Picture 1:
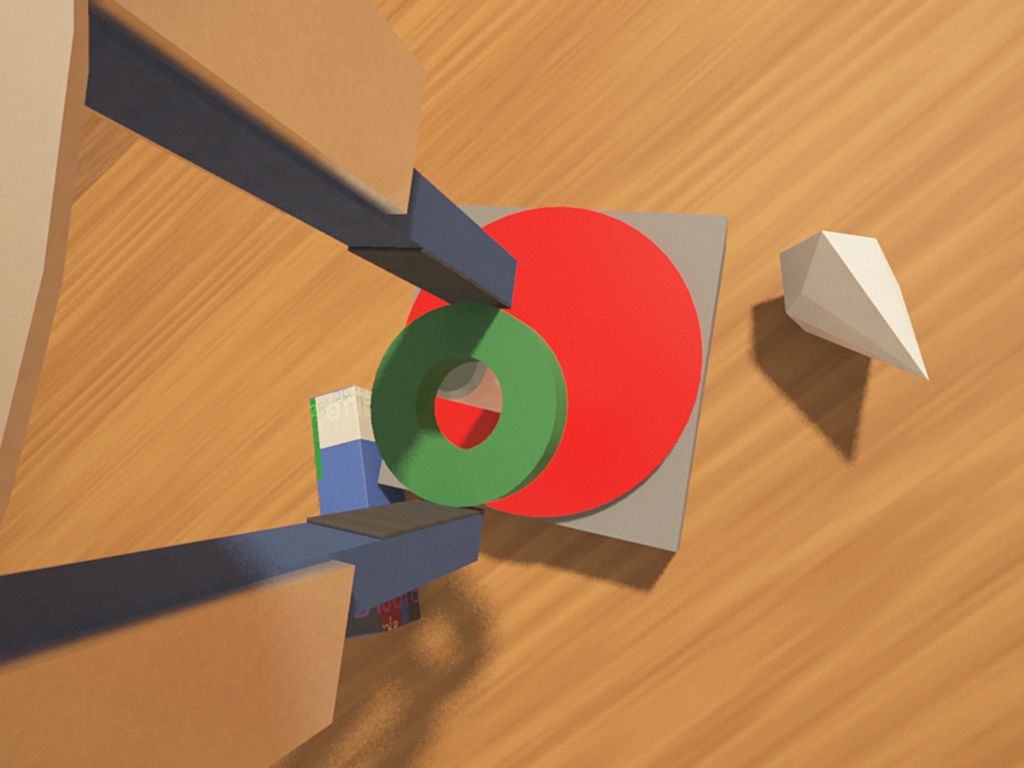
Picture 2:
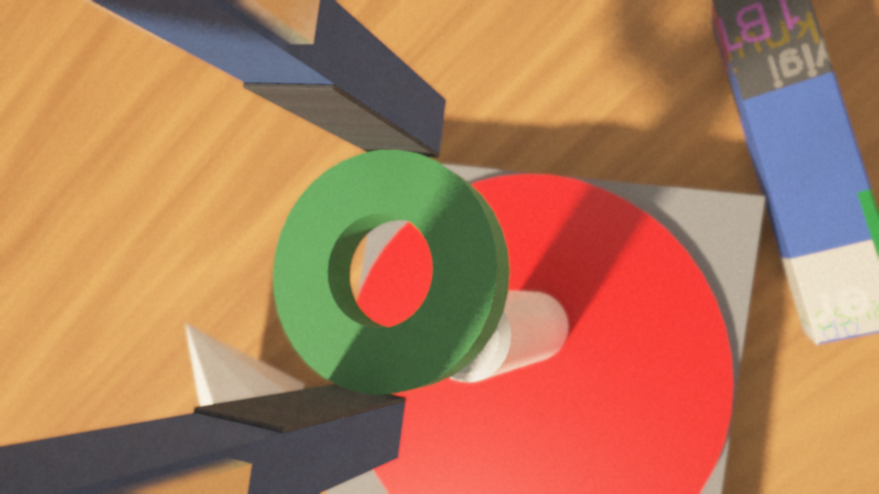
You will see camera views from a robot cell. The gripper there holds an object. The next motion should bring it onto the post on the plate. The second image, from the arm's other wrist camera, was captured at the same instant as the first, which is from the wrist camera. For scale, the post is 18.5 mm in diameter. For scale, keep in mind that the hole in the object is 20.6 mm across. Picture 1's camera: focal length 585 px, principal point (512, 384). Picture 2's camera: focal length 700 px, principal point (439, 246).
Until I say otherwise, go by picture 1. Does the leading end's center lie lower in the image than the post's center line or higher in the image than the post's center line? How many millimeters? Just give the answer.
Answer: Lower, 8.1 mm
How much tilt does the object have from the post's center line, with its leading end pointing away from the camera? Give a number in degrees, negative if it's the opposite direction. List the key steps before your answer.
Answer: Leading end at (474, 405)
10 mm back along its center line: (456, 402)
If it were straight, that would be at (456, 401)
The difference has a component of 0.5 px away from the camera
At about 4.26 px/mm, that's 0.5 / 4.26 = 0.1 mm
Its rear end leans asin(0.1 / 10) = 1° that way, so its leading end points towards the camera
Answer: -1
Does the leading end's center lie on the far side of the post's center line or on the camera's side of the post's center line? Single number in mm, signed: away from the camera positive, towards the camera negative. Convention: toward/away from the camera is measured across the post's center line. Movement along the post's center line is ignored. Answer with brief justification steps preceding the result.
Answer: Picture 1: leading end at (474, 405), post at (450, 362)
Picture 2: leading end at (398, 273), post at (462, 334)
Let g be the gap along the axis, d the offset away from picture 1's camera, and s the offset downward in picture 1
s ≈ 8.1 mm
In picture 1 it looks -8.9 mm out along the axis: 0.45 g + 0.89 d - 0.05 s = -8.9
In picture 2 it looks 10.6 mm out along the axis: 0.34 g - 0.85 d - 0.41 s = 10.6
Solving: g = 7.5 mm, d = -13.4 mm
Answer: -13.4
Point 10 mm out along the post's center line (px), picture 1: (431, 354)
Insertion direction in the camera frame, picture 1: [0.32, 0.13, 0.94]
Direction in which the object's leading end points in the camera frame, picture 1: [0.34, 0.10, 0.93]
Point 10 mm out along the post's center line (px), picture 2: (443, 337)
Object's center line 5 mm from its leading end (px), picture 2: (387, 271)
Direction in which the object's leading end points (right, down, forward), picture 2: [0.34, 0.10, 0.93]
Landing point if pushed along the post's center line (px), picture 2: (414, 275)
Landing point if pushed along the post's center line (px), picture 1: (486, 408)
